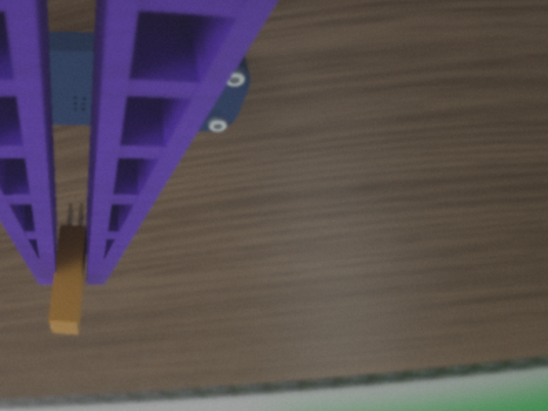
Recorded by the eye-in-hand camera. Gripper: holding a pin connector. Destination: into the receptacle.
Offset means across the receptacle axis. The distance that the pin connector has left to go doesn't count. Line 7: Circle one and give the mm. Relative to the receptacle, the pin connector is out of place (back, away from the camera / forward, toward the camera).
Forward, toward the camera, 10.2 mm
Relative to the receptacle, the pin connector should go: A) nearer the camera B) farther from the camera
B
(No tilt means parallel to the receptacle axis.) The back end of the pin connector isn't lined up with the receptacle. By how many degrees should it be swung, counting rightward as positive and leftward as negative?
+4.3°
